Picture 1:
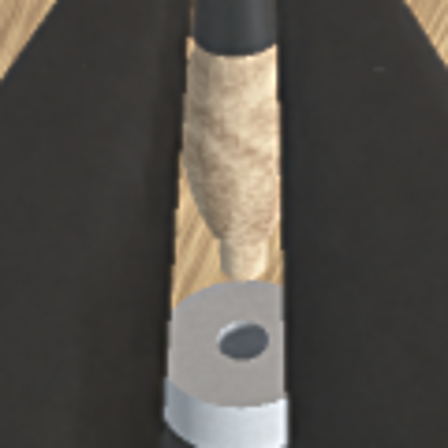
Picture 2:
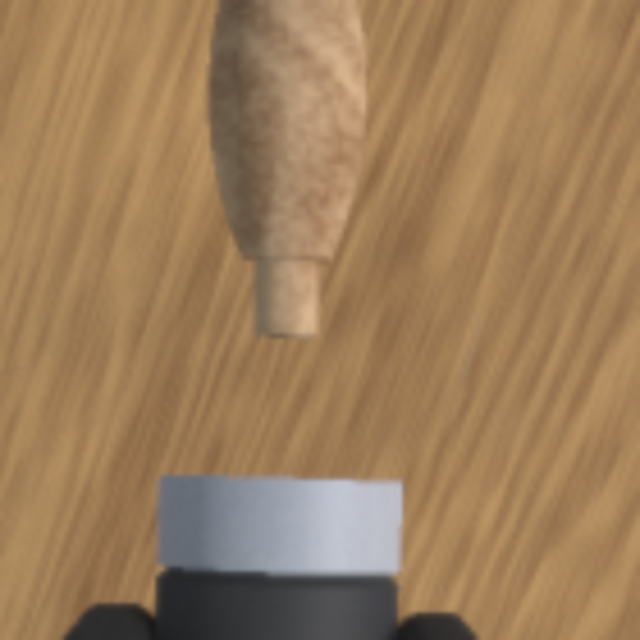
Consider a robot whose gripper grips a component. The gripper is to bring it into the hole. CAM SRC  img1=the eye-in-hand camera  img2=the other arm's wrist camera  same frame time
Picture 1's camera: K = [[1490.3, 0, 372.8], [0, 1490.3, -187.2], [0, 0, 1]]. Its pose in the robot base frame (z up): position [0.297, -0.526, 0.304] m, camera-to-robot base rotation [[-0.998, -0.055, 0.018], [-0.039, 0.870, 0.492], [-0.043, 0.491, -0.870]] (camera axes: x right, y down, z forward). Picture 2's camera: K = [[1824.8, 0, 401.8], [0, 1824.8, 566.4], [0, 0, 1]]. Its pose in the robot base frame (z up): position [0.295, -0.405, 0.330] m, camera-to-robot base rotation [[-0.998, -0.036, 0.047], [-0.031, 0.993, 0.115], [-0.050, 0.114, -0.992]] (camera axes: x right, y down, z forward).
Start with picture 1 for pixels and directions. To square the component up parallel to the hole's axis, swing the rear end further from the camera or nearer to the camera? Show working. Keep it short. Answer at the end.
Tip at (243, 264)
30 mm back along its center line: (237, 31)
If it were straight, that would be at (245, 24)
The difference has a component of 6.7 px nearer to the camera
At about 5.77 px/mm, that's 6.7 / 5.77 = 1.2 mm
Its rear end leans asin(1.2 / 30) = 2° that way, so its tip points further from the camera
So: further
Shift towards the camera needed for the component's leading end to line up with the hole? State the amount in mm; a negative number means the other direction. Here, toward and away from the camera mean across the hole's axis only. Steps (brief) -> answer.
Picture 1: tip at (243, 264), hole at (243, 340)
Picture 2: tip at (285, 336), hole at (281, 479)
Let g be the gap along the axis, d the offset away from picture 1's camera, and s the offset to the right in picture 1
s ≈ 0.0 mm
In picture 1 it looks 7.5 mm out along the axis: 0.71 g + 0.7 d = 7.5
In picture 2 it looks 10.9 mm out along the axis: 1.0 g - 0.01 d = 10.9
Solving: g = 10.9 mm, d = -0.3 mm
So: -0.3
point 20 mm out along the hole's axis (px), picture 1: (244, 194)
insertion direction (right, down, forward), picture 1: [-0.04, 0.90, 0.42]
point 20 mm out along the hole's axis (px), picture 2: (289, 216)
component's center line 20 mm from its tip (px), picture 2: (287, 68)
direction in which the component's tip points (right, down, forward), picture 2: [-0.01, 1.00, 0.08]
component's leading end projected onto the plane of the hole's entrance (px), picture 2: (280, 479)
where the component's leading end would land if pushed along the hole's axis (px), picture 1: (242, 342)
